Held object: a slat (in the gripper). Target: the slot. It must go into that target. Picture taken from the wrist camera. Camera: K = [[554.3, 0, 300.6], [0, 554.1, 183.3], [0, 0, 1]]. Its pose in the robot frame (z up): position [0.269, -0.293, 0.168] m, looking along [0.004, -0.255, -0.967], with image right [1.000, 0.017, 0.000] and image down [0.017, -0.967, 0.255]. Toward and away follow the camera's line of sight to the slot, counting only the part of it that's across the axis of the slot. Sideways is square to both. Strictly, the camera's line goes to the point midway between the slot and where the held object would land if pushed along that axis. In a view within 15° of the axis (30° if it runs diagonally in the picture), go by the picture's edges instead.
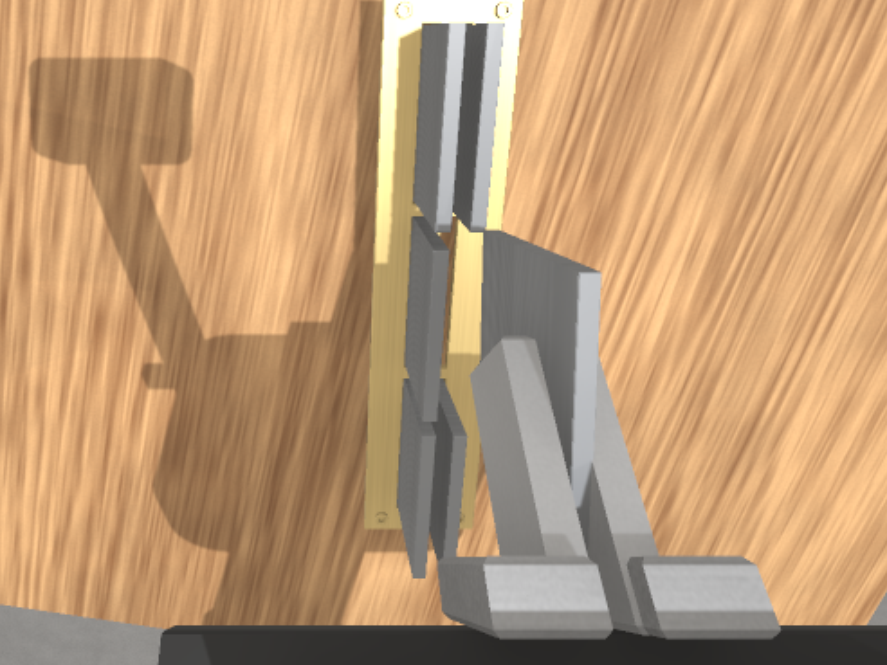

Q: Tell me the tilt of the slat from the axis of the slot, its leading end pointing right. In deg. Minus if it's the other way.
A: -7
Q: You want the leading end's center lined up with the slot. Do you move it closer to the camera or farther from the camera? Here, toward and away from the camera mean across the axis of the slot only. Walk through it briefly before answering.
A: Leading end at [488, 330], slot at [444, 295]
Gap along the axis ≈ 32.2 mm
Pushed straight in, it lands at [452, 274]
Its miss has a component of 14.4 px closer to the camera
Scale that way ≈ 3.07 px/mm
Offset = 14.4 / 3.07 = 4.7 mm
Answer: Farther
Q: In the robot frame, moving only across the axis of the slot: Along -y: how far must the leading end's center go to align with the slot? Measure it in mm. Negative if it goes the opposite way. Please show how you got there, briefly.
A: Move right ≈ -5.3 mm, along [0.84, 0.54, 0.00]
Move farther from the camera ≈ 4.7 mm, along [0.54, -0.84, 0.00]
y: -5.3 × 0.54 + 4.7 × -0.84 = -6.8 mm
Answer: 6.8
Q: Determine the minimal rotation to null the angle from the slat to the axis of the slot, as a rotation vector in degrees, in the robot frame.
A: [10, -2, 0]
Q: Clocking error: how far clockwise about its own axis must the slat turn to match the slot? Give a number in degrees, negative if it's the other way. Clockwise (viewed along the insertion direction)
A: 0
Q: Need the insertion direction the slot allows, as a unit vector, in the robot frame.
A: [0.00, 0.00, -1.00]
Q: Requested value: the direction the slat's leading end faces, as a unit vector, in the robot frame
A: [-0.04, -0.18, -0.98]
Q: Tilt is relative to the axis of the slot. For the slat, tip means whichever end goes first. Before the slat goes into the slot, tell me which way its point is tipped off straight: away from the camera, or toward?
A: Away
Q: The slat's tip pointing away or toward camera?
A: away
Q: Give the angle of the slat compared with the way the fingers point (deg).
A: 51°
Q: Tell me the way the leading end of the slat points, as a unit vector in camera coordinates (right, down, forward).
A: [-0.04, -0.08, 1.00]
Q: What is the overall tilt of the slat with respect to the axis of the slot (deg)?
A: 10°
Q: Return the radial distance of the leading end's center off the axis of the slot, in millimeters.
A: 7.0 mm
